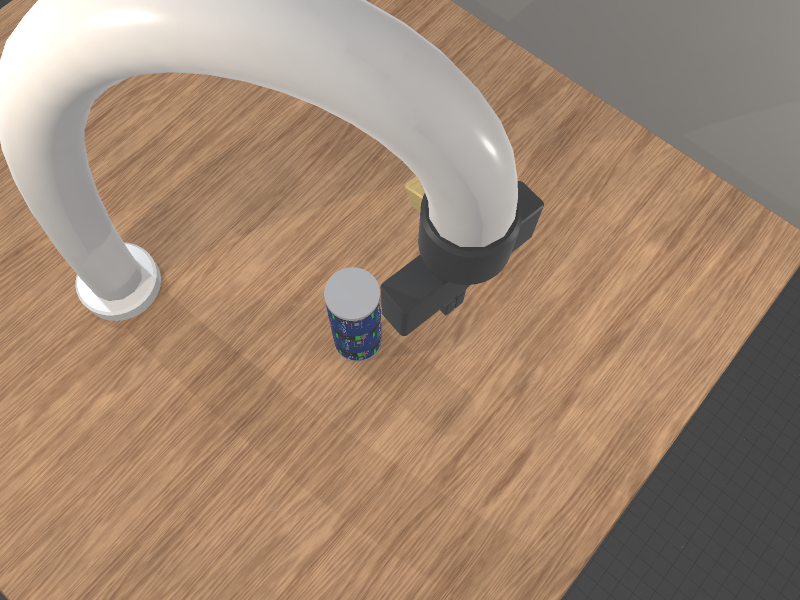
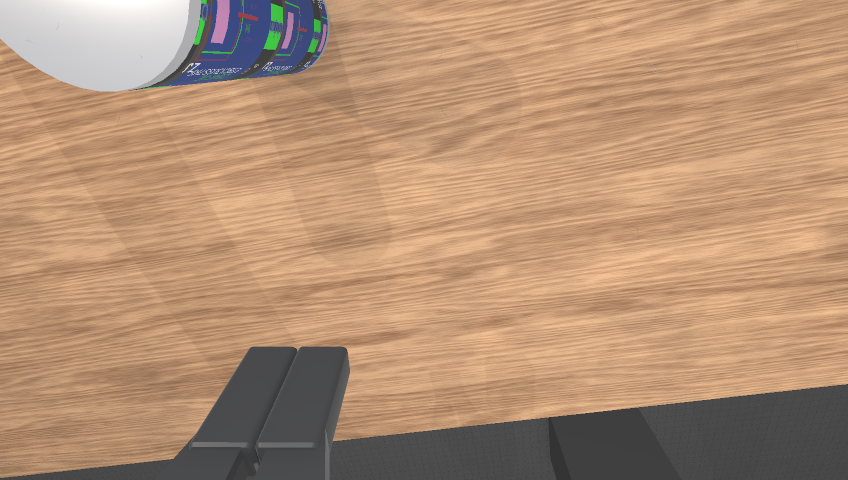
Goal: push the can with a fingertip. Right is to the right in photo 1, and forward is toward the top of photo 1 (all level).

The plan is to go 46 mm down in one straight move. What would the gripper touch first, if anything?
Nothing
